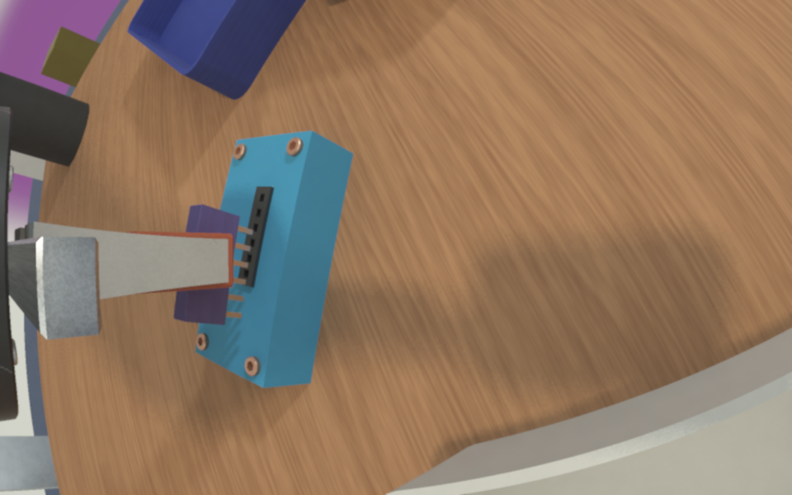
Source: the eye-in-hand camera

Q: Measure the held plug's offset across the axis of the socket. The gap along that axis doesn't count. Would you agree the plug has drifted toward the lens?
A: Yes

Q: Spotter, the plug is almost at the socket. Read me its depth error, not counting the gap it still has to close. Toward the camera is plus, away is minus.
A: +8.1 mm

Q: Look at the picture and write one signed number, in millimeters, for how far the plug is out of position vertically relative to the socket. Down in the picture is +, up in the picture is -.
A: +12.3 mm

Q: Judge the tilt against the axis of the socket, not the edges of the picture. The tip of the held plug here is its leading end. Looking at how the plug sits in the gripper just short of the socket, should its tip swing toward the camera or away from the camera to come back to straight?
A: Its tip should swing 3° toward the camera.

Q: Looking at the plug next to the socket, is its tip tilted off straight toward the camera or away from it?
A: Its tip is tilted off away from the camera.

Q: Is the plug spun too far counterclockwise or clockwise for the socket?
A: Counterclockwise
